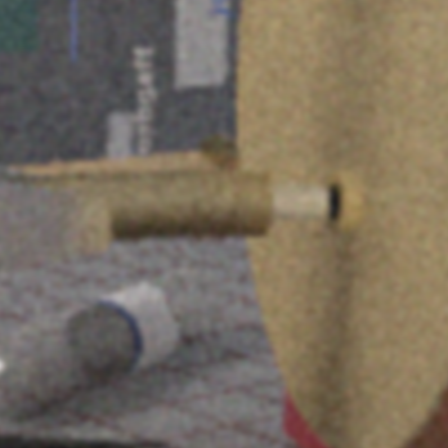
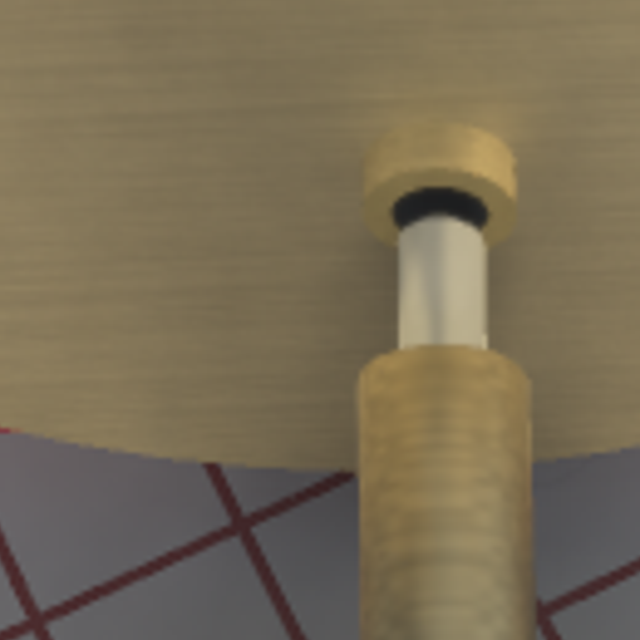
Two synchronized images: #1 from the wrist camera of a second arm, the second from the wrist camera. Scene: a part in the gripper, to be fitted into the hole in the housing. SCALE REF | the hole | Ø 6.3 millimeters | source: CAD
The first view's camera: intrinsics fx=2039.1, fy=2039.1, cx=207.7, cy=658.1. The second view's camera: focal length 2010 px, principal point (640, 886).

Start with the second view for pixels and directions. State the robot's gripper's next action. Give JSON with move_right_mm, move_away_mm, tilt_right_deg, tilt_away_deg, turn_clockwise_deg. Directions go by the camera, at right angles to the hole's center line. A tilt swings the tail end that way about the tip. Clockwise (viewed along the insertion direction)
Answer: {"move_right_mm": 0.0, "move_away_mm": 0.0, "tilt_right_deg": 0, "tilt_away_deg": 0, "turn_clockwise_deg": 0}
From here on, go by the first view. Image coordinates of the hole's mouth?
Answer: (333, 202)
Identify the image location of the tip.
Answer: (326, 202)
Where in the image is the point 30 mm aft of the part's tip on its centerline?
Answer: (149, 206)
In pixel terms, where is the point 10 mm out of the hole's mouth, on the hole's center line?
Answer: (275, 203)
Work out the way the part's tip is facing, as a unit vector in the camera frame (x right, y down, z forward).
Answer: [0.95, -0.08, 0.29]
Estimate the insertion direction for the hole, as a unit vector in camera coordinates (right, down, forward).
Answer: [0.95, -0.08, 0.29]
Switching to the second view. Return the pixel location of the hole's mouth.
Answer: (440, 214)
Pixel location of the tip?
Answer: (440, 231)
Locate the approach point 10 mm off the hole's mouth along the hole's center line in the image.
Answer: (443, 354)
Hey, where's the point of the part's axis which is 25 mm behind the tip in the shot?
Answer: (448, 595)
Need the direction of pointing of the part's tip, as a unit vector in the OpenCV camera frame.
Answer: [-0.04, -0.97, 0.25]
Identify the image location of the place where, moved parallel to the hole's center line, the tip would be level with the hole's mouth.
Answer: (440, 213)
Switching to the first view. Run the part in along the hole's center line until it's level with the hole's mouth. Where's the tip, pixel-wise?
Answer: (333, 201)
